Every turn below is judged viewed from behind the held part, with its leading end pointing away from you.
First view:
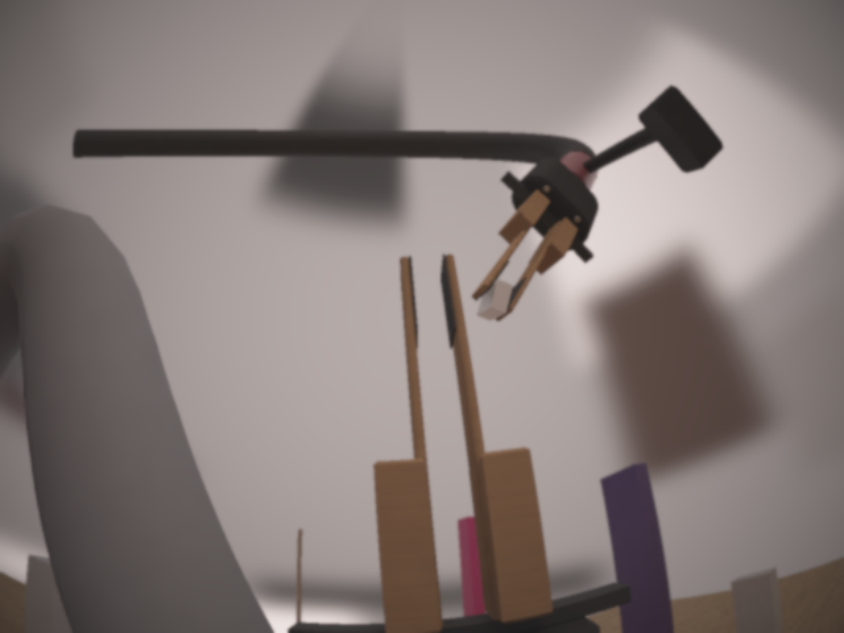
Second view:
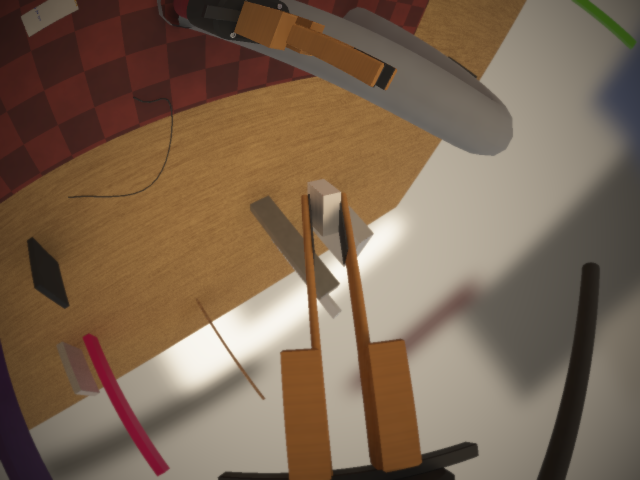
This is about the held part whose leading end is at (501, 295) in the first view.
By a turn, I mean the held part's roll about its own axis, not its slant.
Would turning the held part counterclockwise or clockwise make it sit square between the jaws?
Counterclockwise
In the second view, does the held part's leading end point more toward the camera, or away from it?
Toward
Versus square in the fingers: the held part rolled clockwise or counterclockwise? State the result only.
Clockwise
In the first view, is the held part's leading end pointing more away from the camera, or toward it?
Toward
